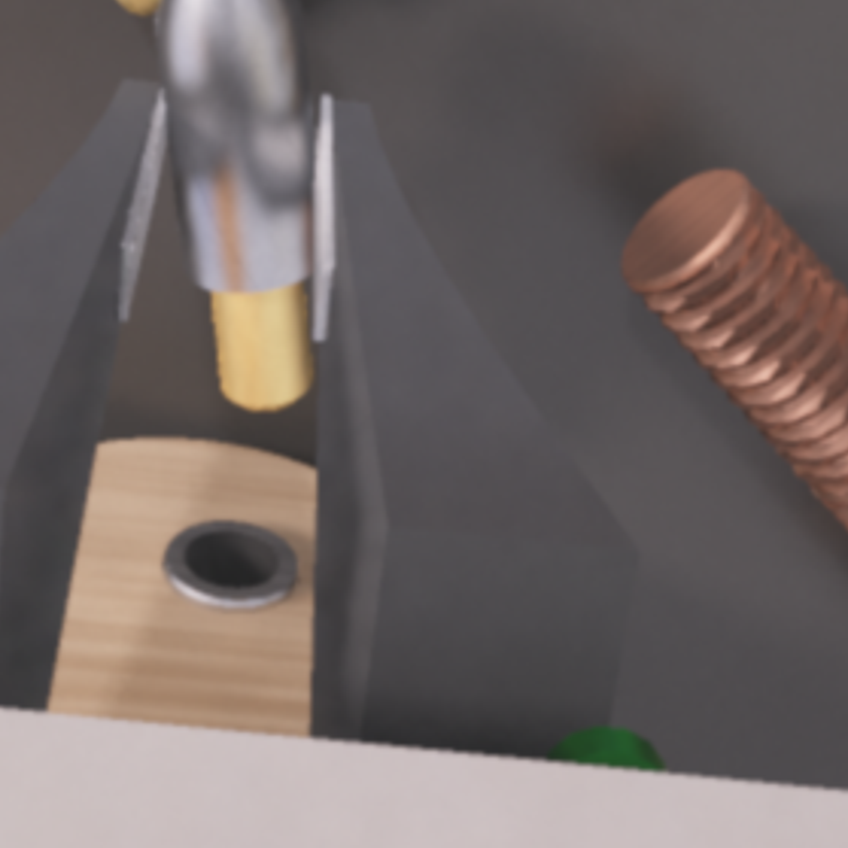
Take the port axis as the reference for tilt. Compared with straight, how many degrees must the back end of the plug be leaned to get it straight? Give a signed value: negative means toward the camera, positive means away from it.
+5°
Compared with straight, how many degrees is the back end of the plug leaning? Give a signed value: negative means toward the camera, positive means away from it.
-5°
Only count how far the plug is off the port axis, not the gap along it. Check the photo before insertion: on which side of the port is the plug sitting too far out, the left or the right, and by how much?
The right, 2 mm
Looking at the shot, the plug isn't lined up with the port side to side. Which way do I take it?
Left
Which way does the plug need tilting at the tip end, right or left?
Left
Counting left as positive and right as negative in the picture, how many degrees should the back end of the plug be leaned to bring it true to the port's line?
-11°
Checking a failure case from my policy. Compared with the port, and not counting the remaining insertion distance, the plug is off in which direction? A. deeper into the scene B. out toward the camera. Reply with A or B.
A
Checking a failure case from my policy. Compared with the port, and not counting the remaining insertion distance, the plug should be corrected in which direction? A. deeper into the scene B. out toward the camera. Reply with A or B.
B
